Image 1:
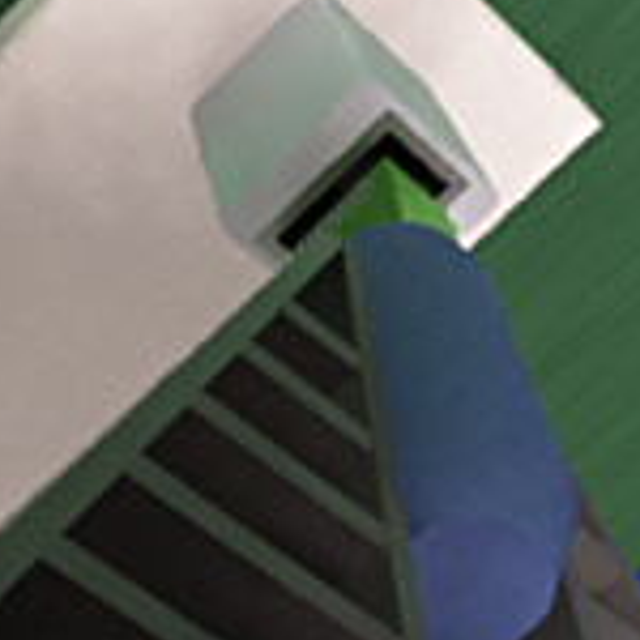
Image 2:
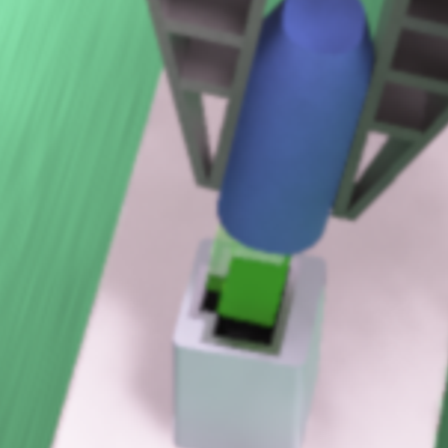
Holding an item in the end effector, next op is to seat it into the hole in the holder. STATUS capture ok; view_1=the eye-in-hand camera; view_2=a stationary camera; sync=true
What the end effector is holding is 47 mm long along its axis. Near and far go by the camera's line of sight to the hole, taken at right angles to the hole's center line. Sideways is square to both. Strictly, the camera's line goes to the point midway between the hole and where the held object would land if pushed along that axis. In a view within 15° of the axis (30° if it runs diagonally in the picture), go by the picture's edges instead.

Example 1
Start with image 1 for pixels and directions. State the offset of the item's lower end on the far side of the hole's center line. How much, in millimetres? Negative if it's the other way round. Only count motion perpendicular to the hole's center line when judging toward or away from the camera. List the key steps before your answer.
Image 1: tip at [362, 235], hole at [362, 212]
Image 2: tip at [251, 282], hole at [251, 300]
Let g be the gap along the axis, d the offset away from image 1's camera, and s the offset to the right in image 1
s ≈ -0.8 mm
In image 1 it looks 1.6 mm out along the axis: 0.49 g + 0.87 d + 0.01 s = 1.6
In image 2 it looks 0.0 mm across the axis (right is positive): -0.86 d - 0.51 s = 0.0
Solving: g = 2.4 mm, d = 0.5 mm
=> 0.5
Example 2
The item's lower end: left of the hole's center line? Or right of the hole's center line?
left
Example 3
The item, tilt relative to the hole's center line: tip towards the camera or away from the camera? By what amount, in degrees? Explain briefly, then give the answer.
If it were straight, the item would be seen about 30° from end-on
It's seen about 24° from end-on
Its back end leans 30 - 24 = 6° towards the camera, so its tip points away from the camera
=> away, 6°
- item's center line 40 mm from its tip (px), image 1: [435, 524]
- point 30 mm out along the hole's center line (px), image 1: [463, 428]
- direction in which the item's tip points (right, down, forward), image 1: [-0.15, -0.39, 0.91]
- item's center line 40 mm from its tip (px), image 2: [312, 61]
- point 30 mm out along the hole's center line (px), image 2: [259, 138]
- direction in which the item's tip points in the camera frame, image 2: [-0.18, 0.66, 0.73]
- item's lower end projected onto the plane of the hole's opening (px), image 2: [251, 294]
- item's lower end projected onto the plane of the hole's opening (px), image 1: [356, 221]
